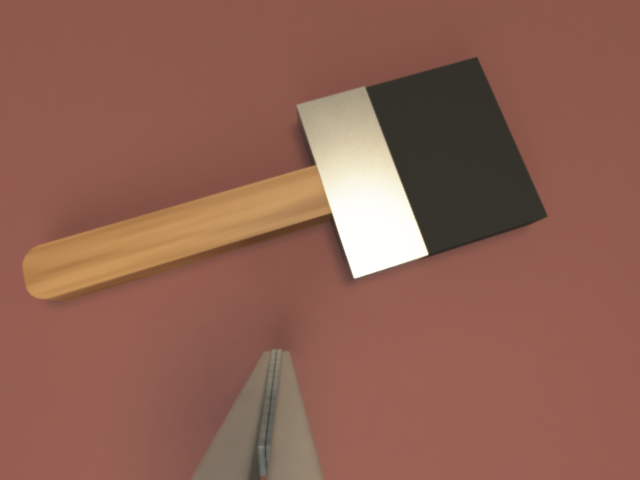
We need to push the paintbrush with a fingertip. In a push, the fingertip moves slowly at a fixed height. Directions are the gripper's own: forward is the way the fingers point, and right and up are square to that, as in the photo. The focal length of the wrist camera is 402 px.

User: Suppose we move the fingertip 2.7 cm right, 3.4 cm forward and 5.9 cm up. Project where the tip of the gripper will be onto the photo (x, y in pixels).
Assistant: (353, 167)

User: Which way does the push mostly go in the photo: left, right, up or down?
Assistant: up

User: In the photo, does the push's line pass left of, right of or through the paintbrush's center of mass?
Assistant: Through it

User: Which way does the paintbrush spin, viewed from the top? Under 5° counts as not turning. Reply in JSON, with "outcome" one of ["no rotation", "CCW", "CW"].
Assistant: {"outcome": "no rotation"}
